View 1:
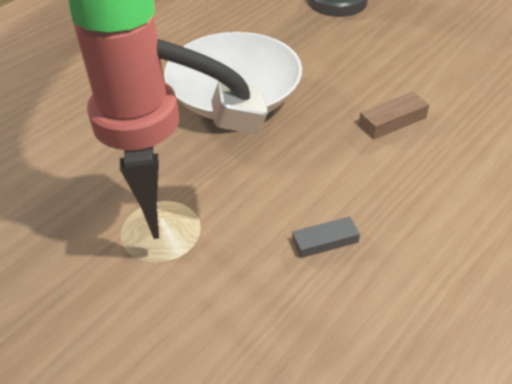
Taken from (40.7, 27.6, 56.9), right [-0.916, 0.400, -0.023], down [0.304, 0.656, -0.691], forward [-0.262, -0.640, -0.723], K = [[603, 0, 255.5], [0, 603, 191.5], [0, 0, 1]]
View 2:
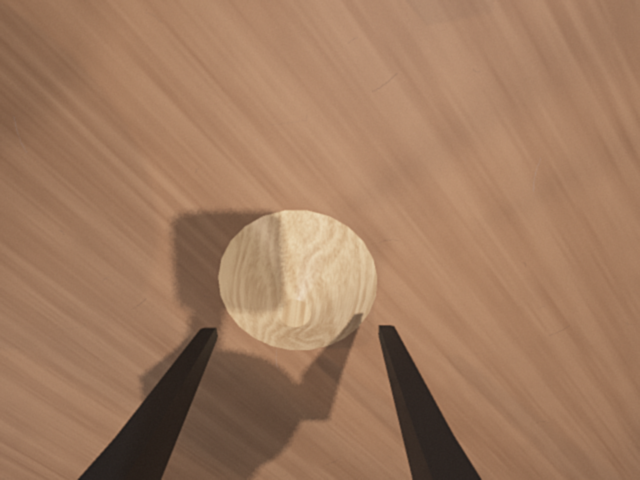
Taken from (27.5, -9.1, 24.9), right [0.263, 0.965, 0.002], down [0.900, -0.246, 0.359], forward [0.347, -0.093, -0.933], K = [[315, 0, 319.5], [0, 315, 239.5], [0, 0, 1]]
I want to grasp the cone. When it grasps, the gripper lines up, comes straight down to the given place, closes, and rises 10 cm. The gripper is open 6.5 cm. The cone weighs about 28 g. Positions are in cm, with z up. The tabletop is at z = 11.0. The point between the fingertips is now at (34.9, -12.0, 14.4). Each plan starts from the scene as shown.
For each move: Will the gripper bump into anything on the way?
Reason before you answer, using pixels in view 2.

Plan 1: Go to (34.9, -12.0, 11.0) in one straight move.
Path of the gripper's tip: (297, 330) to (302, 288)
Height above the table: 3.4 cm to 0.0 cm
After 2.8 cm, a finger hits the cone at (234, 299).
Answer: Yes

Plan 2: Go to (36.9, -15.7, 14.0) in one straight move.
Path of the gripper's tip: (297, 330) to (231, 377)
Height above the table: 3.4 cm to 3.0 cm
Nothing is in the way.
Answer: No

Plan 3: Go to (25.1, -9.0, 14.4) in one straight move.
Path of the gripper's tip: (297, 330) to (299, 32)
Height above the table: 3.4 cm to 3.4 cm
Nothing is in the way.
Answer: No
